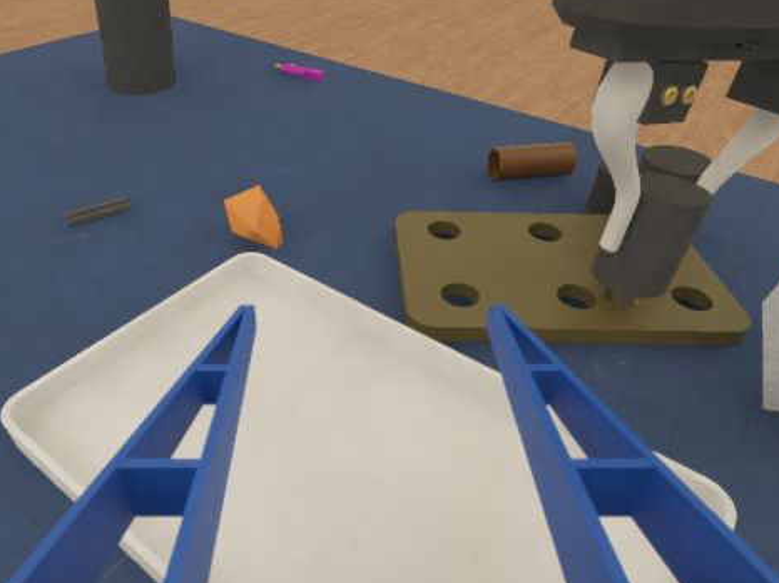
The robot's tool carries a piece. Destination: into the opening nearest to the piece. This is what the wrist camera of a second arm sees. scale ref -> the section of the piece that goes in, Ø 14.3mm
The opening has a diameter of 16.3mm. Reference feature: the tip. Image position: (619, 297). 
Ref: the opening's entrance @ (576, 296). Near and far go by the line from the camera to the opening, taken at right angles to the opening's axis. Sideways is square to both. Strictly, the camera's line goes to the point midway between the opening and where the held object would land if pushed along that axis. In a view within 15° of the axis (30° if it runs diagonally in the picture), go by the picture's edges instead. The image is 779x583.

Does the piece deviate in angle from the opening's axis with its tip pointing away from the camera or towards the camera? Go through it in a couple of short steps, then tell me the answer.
Tip at (619, 297)
30 mm back along its center line: (648, 233)
If it were straight, that would be at (647, 237)
The difference has a component of 4.4 px away from the camera
At about 1.29 px/mm, that's 4.4 / 1.29 = 3.4 mm
Its rear end leans asin(3.4 / 30) = 7° that way, so its tip points towards the camera
=> Towards

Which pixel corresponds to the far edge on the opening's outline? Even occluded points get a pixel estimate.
(581, 286)

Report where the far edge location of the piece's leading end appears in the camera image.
(621, 290)

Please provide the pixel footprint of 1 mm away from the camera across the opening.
1.4

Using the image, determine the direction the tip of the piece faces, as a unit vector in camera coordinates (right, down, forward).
[-0.08, 0.80, 0.60]

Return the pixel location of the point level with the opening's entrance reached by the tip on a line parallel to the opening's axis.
(617, 301)
